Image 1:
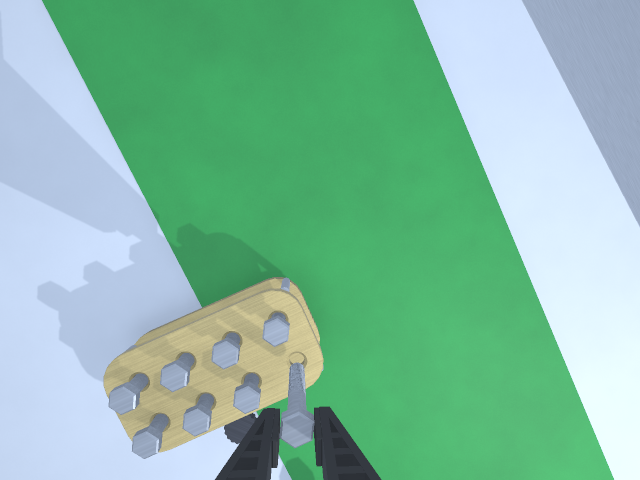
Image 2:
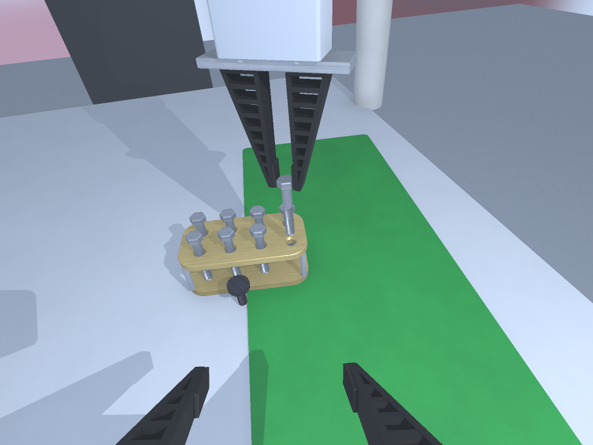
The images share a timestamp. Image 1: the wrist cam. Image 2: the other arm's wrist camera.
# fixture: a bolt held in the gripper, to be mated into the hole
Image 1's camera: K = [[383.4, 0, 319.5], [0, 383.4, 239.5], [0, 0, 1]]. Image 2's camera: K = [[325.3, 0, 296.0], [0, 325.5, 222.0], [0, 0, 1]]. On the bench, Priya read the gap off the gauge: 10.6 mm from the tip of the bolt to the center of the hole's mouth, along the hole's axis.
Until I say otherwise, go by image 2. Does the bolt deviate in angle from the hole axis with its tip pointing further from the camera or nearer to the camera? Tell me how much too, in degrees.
0°
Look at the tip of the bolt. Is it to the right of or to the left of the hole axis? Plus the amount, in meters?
0.000 m
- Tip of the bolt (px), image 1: (296, 369)
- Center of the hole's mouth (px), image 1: (296, 361)
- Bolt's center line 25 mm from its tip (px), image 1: (296, 392)
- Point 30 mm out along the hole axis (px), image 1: (296, 387)
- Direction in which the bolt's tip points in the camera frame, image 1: [-0.06, -0.08, 0.99]
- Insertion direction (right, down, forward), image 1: [-0.06, -0.09, 0.99]
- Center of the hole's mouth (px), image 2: (290, 241)
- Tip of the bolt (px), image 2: (290, 232)
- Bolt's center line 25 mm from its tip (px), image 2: (288, 209)
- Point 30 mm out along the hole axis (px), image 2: (288, 215)
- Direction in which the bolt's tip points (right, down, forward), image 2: [0.05, 0.76, 0.65]
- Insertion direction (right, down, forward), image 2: [0.06, 0.75, 0.65]
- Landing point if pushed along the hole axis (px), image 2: (291, 241)
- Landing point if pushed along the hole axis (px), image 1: (297, 361)
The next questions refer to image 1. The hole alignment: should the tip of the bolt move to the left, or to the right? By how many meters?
0.000 m
